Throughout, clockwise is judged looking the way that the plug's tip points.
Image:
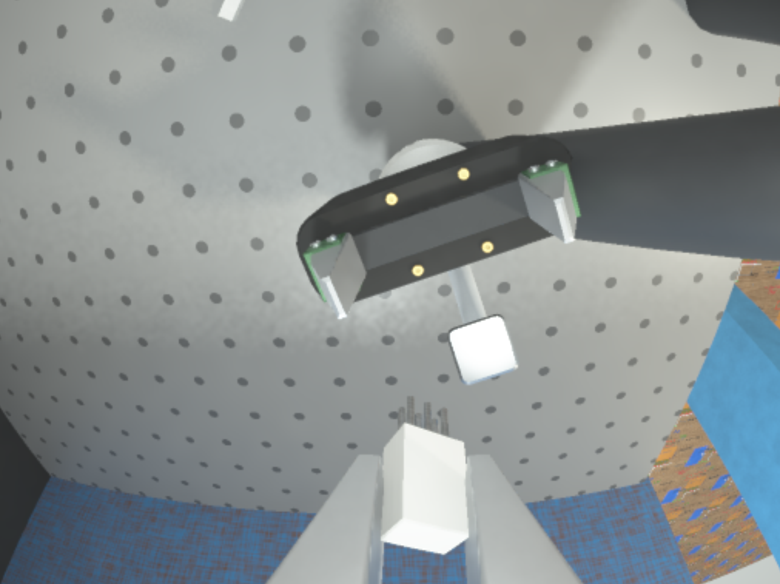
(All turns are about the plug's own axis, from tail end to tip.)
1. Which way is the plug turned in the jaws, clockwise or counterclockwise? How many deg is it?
clockwise, 29°
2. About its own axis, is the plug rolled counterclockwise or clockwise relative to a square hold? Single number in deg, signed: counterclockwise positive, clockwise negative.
-29
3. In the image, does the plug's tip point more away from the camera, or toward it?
away
